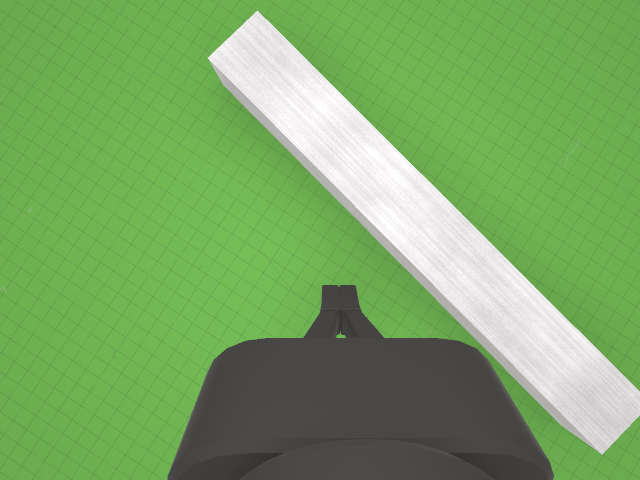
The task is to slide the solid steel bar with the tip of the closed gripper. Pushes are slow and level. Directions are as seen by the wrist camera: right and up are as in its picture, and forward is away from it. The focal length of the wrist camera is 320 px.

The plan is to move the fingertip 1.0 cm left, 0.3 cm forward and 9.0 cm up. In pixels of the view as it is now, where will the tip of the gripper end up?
[318, 119]

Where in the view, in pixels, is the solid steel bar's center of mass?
[417, 229]

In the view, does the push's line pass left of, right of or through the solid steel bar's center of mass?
Left of it

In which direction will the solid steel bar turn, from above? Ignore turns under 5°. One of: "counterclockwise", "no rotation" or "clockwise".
clockwise
